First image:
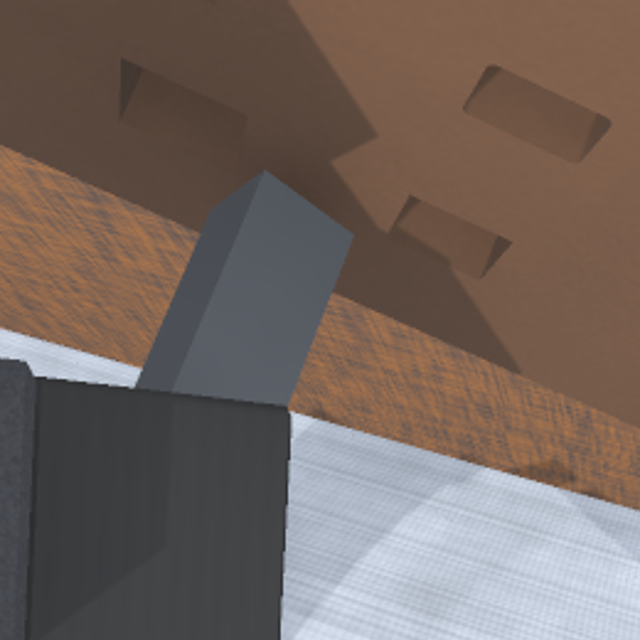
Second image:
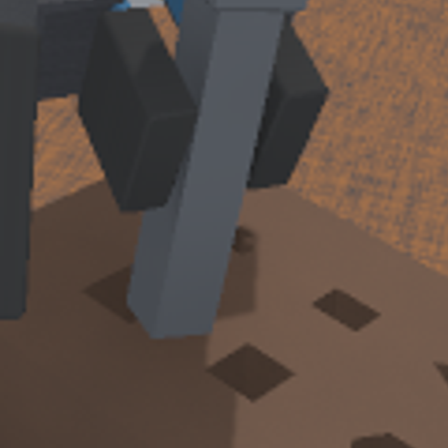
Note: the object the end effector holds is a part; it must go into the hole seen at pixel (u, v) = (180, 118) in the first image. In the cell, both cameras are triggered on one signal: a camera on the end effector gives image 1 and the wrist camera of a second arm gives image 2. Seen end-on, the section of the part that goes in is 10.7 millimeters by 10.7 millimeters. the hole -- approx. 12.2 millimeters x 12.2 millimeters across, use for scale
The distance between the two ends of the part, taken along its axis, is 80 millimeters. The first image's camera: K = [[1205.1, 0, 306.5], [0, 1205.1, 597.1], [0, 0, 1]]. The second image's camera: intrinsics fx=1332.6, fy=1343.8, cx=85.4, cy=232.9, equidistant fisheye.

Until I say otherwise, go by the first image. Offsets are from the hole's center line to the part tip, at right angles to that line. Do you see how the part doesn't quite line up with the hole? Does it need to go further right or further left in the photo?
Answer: It needs to go further left.

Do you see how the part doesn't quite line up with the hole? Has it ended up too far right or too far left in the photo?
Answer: It's ended up too far right.

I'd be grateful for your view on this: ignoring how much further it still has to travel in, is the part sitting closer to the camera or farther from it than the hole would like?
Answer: farther

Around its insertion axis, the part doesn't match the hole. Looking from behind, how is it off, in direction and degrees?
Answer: Clockwise by 21°

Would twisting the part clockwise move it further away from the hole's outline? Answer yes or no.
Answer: Yes

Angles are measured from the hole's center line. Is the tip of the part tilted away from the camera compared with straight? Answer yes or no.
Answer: yes

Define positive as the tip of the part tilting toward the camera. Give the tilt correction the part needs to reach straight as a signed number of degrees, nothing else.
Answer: 9

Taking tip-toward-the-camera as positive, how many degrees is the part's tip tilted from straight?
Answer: -9 degrees
